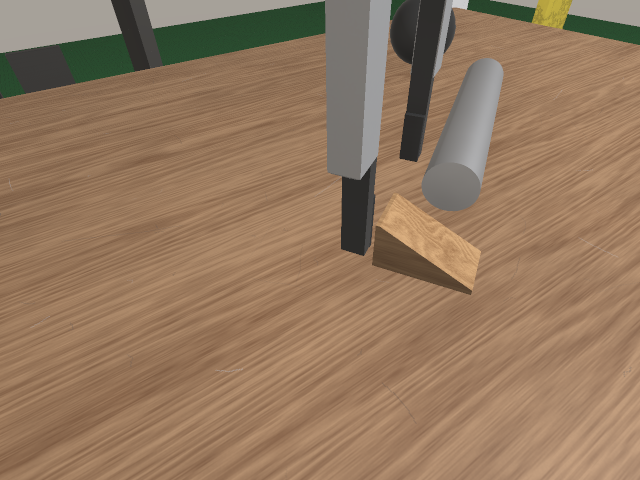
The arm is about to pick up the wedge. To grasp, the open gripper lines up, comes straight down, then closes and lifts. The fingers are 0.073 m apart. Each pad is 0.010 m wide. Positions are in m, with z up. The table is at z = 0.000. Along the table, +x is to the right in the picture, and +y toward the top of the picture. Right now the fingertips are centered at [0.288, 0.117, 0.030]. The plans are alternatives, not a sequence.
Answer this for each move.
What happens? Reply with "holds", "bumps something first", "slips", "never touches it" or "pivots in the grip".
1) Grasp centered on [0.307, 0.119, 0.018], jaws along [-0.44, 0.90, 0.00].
slips
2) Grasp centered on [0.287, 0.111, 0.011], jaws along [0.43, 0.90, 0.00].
holds
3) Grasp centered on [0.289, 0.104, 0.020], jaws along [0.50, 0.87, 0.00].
holds
